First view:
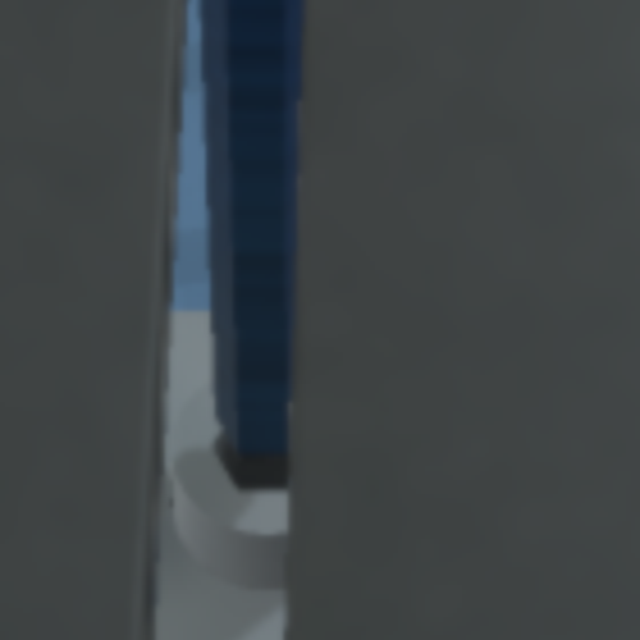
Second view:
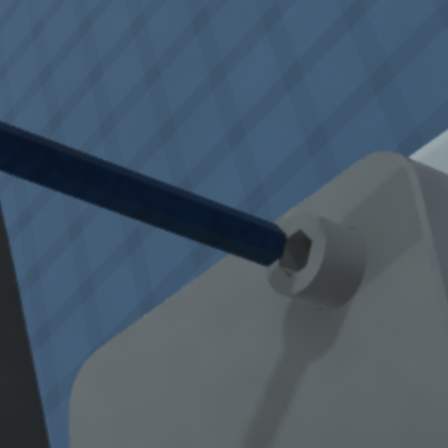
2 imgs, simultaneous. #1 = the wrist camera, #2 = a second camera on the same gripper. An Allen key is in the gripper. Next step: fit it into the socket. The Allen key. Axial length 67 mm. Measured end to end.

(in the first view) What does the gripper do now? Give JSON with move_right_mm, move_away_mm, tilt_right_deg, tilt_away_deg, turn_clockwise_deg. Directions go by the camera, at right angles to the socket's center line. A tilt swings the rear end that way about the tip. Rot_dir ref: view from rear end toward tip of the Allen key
{"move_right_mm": 0.1, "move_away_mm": 0.0, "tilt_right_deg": 0, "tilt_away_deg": 0, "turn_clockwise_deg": 0}
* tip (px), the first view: (264, 419)
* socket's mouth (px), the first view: (267, 447)
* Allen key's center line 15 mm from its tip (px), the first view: (260, 211)
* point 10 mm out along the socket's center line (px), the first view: (267, 315)
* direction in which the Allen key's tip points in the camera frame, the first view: [0.00, 0.63, 0.78]
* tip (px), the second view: (274, 246)
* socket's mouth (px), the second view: (295, 253)
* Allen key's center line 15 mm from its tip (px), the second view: (133, 194)
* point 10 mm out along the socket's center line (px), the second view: (203, 219)
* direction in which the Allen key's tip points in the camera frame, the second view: [0.87, 0.32, 0.36]
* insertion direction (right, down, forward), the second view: [0.87, 0.33, 0.37]
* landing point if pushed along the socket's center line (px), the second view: (294, 253)
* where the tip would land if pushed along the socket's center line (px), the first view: (264, 447)
